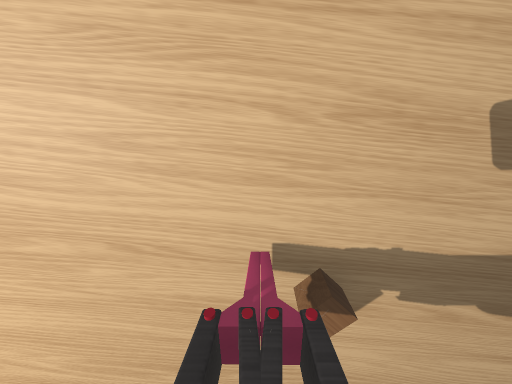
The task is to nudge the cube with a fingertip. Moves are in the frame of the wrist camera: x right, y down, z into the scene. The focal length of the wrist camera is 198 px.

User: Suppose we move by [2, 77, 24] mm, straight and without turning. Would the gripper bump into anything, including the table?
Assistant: No
